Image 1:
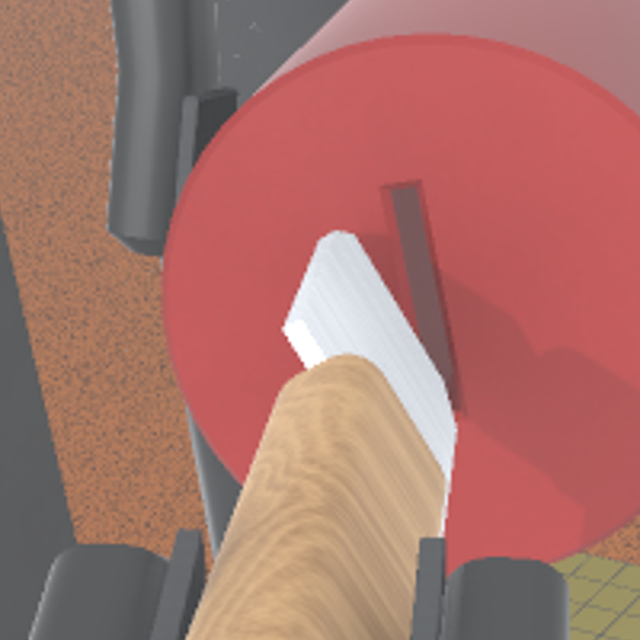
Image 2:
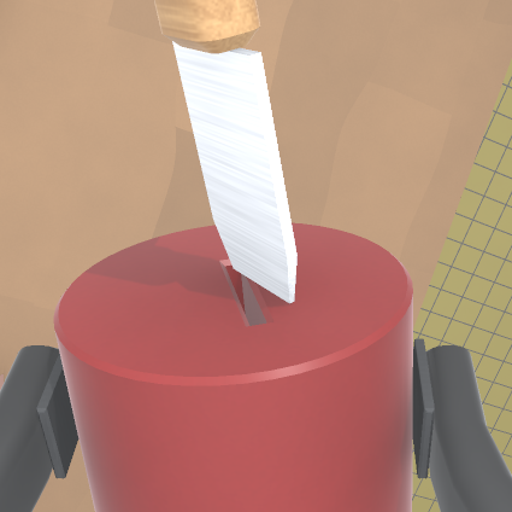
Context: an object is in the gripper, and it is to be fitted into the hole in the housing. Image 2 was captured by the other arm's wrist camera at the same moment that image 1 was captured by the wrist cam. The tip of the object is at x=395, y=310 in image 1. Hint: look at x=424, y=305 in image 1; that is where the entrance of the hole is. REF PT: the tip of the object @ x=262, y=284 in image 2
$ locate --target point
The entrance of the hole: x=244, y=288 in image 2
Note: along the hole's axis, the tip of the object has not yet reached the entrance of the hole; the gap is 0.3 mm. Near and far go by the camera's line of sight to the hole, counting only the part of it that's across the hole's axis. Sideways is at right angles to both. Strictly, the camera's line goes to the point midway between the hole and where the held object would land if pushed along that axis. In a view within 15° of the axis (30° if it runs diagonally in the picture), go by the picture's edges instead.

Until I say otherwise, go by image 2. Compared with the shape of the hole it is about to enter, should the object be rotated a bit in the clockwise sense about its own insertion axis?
Yes

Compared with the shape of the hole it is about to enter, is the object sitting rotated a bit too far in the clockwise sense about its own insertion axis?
No

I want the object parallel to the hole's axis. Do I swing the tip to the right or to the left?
Left

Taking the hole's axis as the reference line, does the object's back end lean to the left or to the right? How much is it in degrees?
6° left

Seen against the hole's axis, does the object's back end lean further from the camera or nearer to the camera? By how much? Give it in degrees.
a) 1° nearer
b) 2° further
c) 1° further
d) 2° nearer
d

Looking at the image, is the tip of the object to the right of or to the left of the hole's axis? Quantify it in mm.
2.7 mm right

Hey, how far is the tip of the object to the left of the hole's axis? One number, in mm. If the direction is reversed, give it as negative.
-2.7
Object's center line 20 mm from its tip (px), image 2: x=236, y=158
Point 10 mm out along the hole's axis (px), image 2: x=238, y=226
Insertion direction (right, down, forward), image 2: [0.04, 0.89, 0.45]
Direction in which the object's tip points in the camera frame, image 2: [0.14, 0.86, 0.49]
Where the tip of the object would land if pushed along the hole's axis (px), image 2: x=262, y=285
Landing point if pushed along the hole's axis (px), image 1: x=396, y=309
